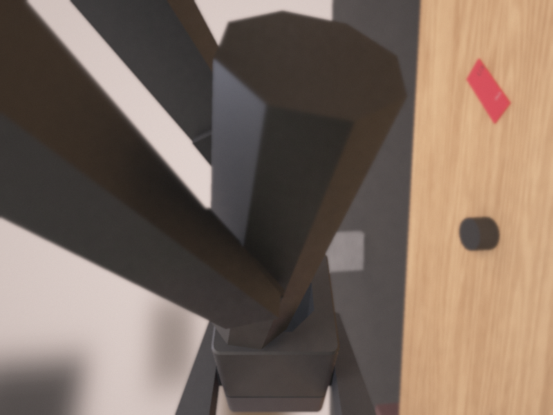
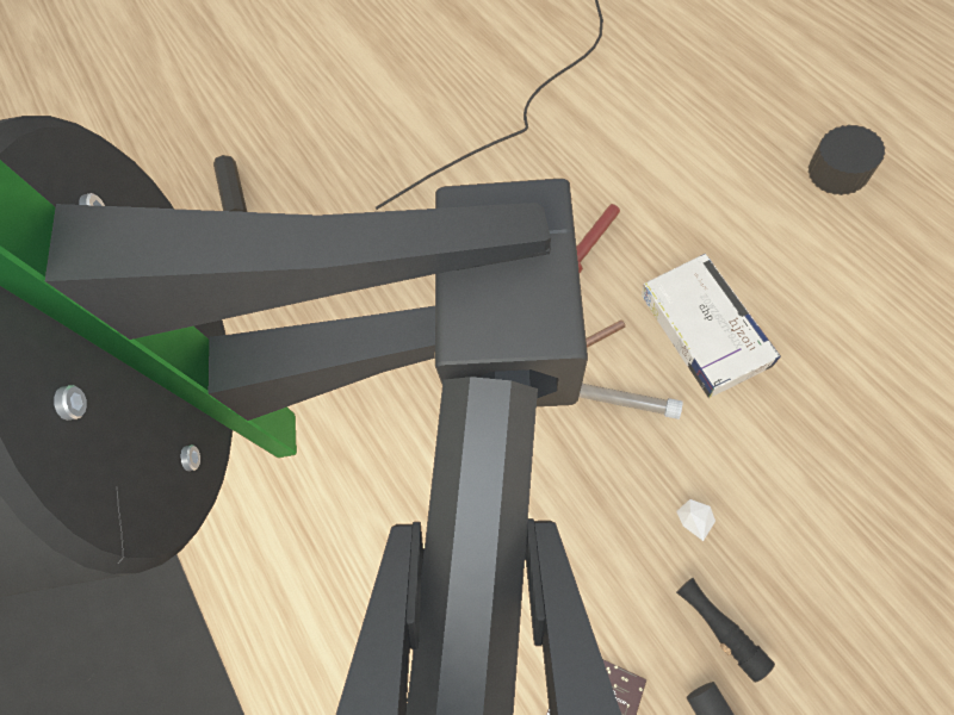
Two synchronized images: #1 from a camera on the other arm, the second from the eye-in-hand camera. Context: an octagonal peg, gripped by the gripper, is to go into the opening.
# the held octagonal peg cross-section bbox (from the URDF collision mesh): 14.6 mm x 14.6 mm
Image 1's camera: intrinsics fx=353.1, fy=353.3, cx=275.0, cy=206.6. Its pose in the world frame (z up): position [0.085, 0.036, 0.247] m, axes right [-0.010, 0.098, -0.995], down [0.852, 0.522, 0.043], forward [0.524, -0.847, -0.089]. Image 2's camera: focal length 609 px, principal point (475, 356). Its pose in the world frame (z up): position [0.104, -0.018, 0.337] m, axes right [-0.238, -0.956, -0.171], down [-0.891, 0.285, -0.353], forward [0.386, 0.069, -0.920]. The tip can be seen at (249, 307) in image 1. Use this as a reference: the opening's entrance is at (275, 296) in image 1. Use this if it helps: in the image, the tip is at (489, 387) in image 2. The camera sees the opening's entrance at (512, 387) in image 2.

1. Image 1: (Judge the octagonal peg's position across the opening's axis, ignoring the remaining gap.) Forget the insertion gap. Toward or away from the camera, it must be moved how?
Away from the camera
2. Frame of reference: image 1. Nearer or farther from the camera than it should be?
nearer
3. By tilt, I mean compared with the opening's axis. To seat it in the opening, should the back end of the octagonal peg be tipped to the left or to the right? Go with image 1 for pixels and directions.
left
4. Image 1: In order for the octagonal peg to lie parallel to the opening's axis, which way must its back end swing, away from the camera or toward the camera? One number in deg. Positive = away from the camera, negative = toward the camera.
8
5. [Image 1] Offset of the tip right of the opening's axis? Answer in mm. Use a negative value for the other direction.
-5.1
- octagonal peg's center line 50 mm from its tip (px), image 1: (311, 64)
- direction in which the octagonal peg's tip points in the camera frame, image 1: [-0.15, 0.61, 0.78]
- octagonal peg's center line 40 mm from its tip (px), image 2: (464, 661)
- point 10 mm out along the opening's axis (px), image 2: (515, 445)
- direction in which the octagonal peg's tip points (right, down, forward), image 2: [0.10, -0.97, 0.23]
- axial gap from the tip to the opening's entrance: 1.7 mm
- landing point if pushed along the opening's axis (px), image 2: (489, 377)
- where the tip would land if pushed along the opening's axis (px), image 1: (250, 312)
